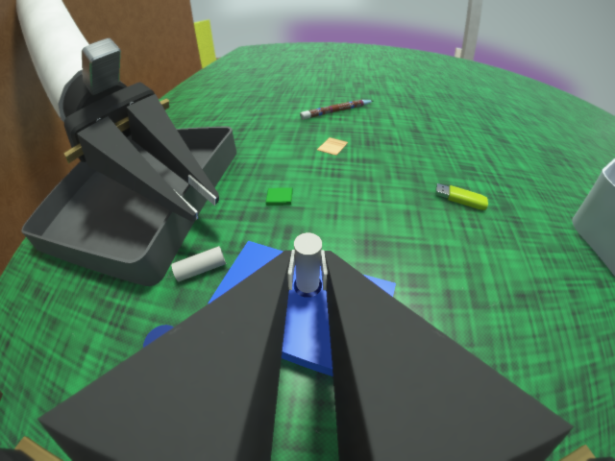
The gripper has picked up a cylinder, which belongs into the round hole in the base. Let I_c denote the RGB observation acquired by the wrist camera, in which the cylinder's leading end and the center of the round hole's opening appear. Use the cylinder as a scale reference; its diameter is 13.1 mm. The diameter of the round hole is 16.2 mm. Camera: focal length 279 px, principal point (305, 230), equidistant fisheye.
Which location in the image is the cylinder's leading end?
(307, 282)
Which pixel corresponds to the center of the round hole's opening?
(307, 285)
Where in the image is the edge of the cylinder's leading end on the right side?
(319, 282)
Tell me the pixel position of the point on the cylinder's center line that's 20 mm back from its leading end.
(307, 262)
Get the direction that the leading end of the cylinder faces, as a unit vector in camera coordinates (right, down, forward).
[0.00, 0.66, 0.75]
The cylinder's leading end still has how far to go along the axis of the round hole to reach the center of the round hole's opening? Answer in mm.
0.4 mm
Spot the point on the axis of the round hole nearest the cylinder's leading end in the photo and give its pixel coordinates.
(307, 284)
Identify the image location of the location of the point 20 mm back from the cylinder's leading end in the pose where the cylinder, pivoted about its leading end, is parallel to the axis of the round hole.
(306, 262)
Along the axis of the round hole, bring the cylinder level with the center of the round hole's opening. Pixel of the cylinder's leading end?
(307, 283)
